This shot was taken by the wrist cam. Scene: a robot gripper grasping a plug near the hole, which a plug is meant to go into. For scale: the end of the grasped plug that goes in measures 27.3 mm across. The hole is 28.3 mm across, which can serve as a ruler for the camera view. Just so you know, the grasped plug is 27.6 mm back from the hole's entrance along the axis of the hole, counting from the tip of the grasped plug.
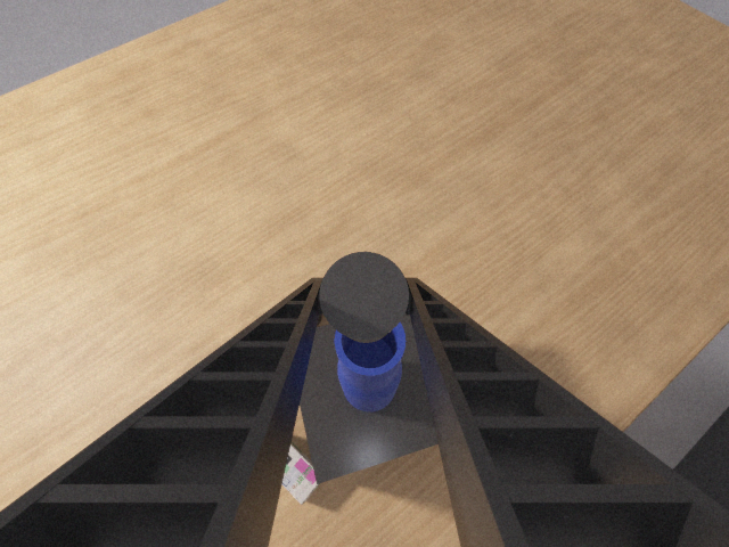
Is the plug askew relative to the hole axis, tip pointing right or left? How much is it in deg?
right, 1 deg

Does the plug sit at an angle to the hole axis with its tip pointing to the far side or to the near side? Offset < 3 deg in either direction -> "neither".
far side

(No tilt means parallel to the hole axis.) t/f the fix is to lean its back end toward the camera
false

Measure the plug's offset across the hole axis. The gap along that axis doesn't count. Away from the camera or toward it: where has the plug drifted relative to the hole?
Away from it

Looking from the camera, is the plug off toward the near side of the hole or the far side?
Far side

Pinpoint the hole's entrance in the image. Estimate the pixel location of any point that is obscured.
[370, 339]

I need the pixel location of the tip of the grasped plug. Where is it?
[366, 312]

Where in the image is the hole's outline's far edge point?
[369, 312]

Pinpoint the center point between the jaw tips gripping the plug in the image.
[364, 285]

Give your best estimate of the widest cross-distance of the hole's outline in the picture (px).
57 px

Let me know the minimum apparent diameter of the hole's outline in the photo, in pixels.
56 px

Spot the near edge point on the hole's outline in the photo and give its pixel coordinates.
[370, 368]

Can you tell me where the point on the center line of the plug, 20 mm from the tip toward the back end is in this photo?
[365, 305]

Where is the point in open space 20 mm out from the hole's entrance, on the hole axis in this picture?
[370, 327]

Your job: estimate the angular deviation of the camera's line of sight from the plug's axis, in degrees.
8 deg

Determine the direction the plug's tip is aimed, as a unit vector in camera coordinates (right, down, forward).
[0.02, 0.24, 0.97]

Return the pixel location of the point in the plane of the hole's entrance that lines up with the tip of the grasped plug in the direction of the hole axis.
[366, 331]
